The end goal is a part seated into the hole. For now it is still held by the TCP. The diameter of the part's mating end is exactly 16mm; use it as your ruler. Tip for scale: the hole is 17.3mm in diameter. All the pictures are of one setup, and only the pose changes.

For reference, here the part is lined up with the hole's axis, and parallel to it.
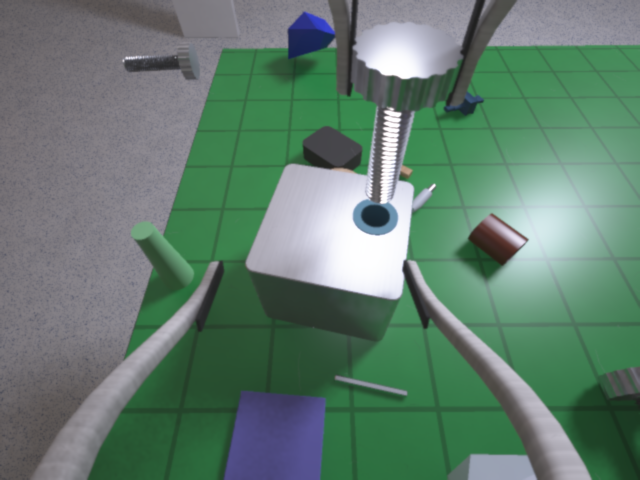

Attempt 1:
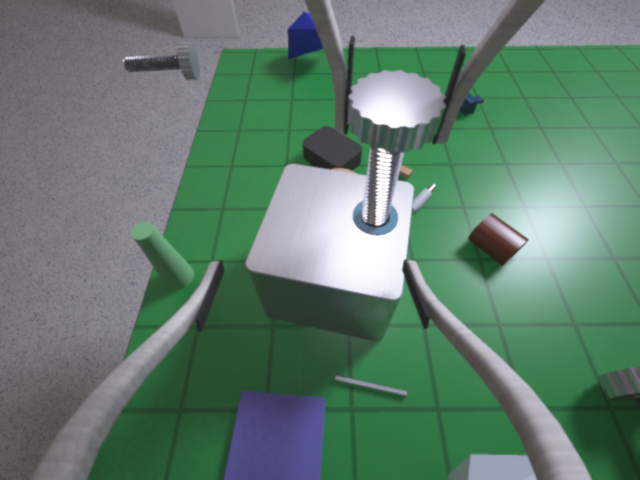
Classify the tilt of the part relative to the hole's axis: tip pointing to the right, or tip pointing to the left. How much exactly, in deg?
0 deg
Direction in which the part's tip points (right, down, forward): [0.01, 0.56, 0.83]

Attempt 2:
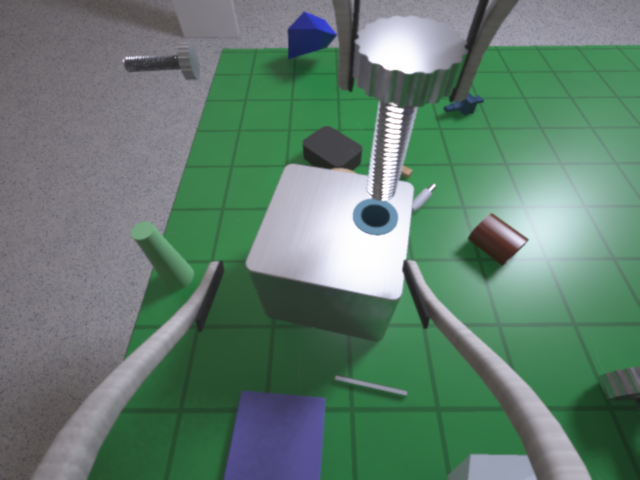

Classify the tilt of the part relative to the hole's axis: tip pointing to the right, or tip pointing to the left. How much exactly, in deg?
0 deg
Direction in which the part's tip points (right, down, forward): [0.00, 0.55, 0.83]

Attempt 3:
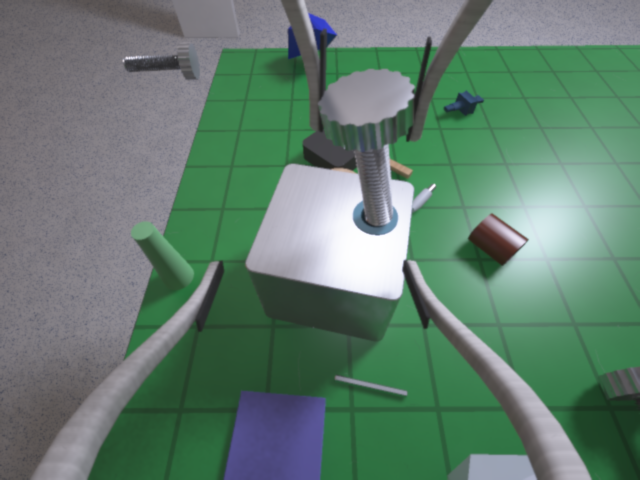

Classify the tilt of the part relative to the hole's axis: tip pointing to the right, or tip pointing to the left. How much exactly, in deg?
11 deg right
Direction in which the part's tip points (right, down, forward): [0.20, 0.58, 0.79]

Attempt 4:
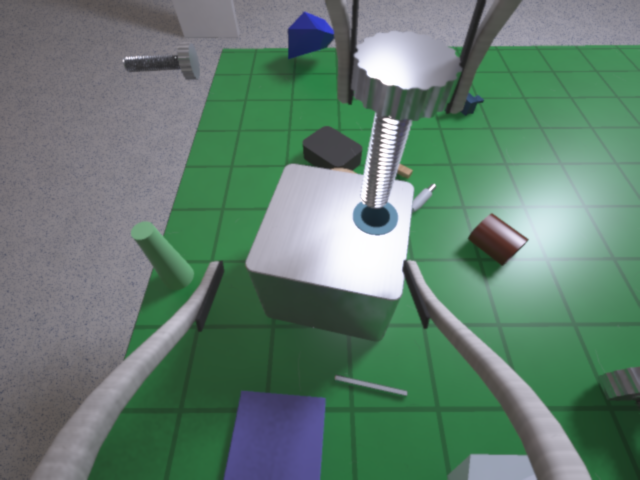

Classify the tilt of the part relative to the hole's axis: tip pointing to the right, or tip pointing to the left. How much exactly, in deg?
3 deg left
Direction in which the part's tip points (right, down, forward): [-0.04, 0.55, 0.83]

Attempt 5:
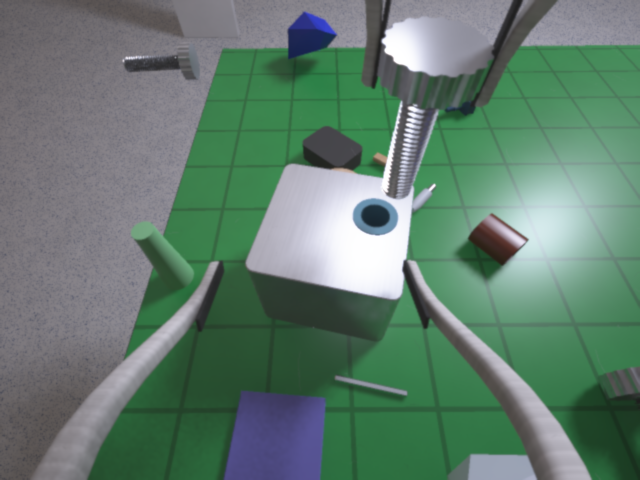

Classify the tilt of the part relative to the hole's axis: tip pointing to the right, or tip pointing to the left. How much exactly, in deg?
1 deg left
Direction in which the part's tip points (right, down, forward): [-0.01, 0.53, 0.85]

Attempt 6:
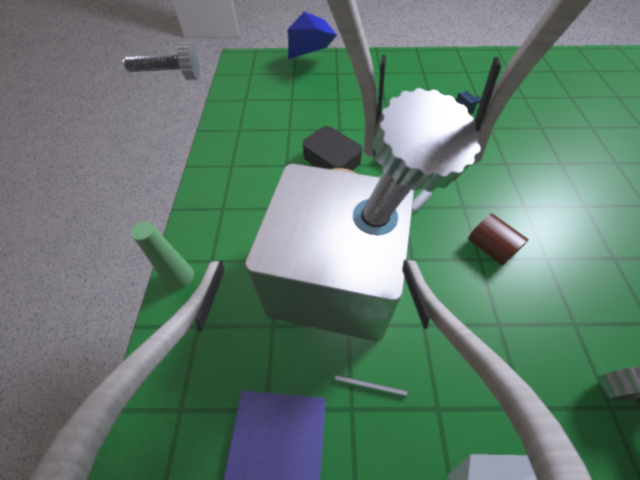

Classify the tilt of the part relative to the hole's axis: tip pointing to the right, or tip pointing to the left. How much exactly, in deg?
11 deg left
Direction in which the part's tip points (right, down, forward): [-0.12, 0.33, 0.93]

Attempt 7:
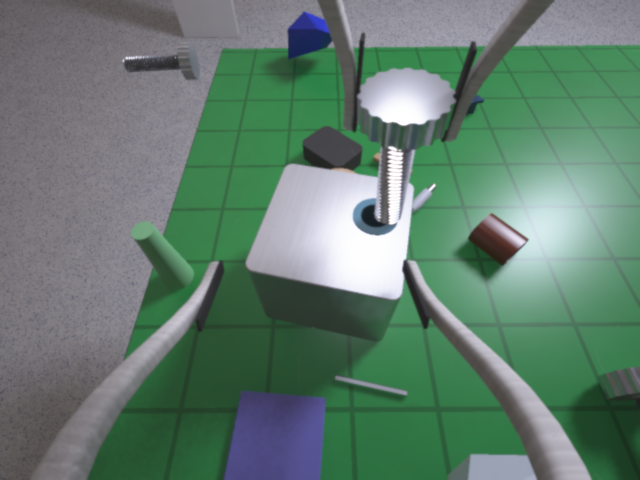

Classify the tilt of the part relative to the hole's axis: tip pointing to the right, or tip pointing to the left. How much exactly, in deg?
3 deg right
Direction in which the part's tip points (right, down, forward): [0.06, 0.57, 0.82]
